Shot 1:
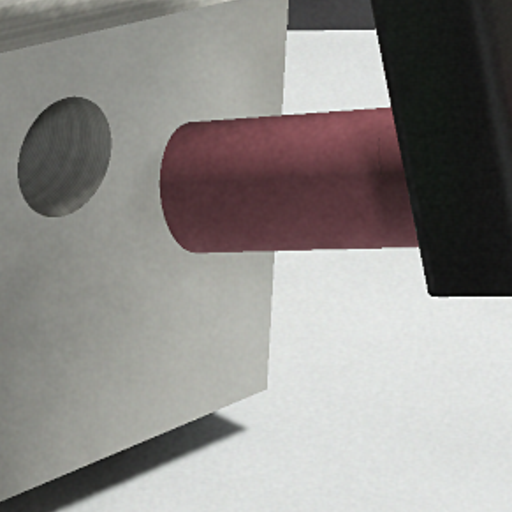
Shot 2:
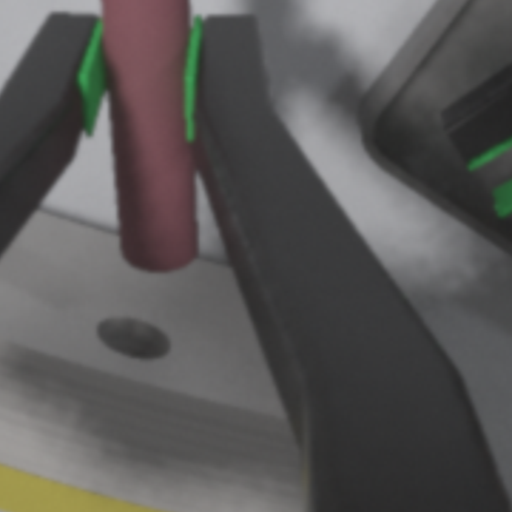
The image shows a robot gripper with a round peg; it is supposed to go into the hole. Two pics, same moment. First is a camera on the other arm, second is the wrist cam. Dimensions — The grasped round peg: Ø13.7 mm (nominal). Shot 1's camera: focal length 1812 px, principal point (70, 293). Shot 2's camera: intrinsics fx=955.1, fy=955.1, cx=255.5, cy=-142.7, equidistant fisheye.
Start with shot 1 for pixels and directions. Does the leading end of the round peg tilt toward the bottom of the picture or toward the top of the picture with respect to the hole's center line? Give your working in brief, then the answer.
Leading end at (195, 187)
20 mm back along its center line: (368, 178)
If it were straight, that would be at (340, 242)
The difference has a component of 70.3 px toward the top of the picture
At about 10.34 px/mm, that's 70.3 / 10.34 = 6.8 mm
Its rear end leans asin(6.8 / 20) = 20° that way, so its leading end points toward the bottom of the picture
Final answer: down
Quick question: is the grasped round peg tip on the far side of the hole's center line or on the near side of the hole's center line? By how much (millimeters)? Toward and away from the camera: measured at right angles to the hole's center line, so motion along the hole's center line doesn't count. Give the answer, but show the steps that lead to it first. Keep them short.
Shot 1: leading end at (195, 187), hole at (65, 157)
Shot 2: leading end at (159, 248), hole at (133, 337)
Let g be the gap along the axis, d the offset away from shot 1's camera, and s the offset downward in shot 1
s ≈ -2.0 mm
In shot 1 it looks 13.7 mm out along the axis: 0.7 g + 0.71 d = 13.7
In shot 2 it looks -0.1 mm across the axis (right is positive): -0.89 d + 0.46 s = -0.1
Solving: g = 20.5 mm, d = -0.9 mm
Final answer: 0.9 mm to the near side
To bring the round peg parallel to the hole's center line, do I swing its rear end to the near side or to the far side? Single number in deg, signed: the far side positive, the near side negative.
-7
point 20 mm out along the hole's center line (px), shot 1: (189, 205)
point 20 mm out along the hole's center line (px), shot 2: (160, 246)
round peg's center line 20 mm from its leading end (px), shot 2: (153, 153)
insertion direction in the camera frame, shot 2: [-0.28, 0.96, 0.03]
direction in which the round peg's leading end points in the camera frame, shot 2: [0.00, 0.96, 0.27]
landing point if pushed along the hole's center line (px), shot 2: (131, 343)
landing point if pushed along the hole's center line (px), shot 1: (66, 138)
